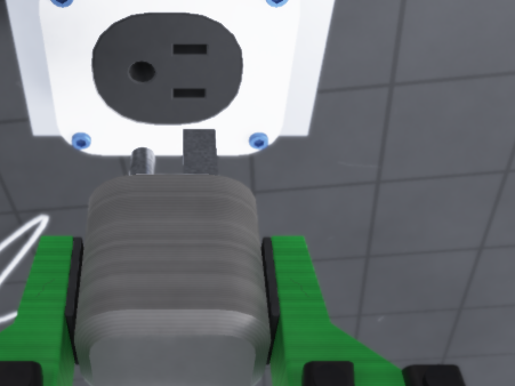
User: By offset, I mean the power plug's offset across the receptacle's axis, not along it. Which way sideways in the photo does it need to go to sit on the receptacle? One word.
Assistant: left
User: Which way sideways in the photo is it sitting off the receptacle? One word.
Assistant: right
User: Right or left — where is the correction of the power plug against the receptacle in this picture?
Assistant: Left
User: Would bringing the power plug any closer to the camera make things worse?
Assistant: Yes
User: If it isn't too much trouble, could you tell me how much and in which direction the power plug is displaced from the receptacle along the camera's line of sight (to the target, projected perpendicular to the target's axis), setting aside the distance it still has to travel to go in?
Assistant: 3.1 mm toward the camera
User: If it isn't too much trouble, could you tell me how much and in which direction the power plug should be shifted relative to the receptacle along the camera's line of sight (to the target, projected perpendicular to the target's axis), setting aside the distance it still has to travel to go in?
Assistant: 3.1 mm away from the camera
